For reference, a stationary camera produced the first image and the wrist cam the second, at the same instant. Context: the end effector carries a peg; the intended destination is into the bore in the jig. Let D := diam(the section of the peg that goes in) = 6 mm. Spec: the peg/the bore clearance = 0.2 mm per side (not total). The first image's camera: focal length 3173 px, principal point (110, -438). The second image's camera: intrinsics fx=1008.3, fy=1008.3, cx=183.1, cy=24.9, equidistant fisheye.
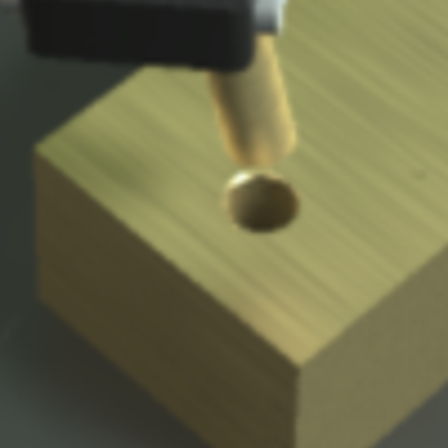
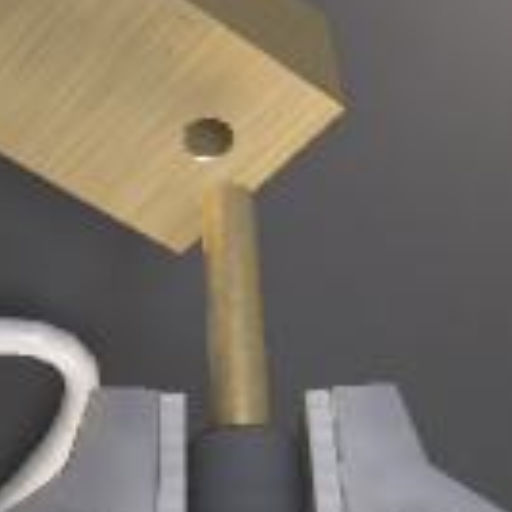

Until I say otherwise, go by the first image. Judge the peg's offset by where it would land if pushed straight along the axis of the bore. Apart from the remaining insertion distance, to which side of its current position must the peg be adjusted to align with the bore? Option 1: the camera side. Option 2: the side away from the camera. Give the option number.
2
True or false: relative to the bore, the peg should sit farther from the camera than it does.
True
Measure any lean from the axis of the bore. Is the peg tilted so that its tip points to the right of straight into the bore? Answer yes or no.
yes
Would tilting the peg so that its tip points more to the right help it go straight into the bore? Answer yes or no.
no
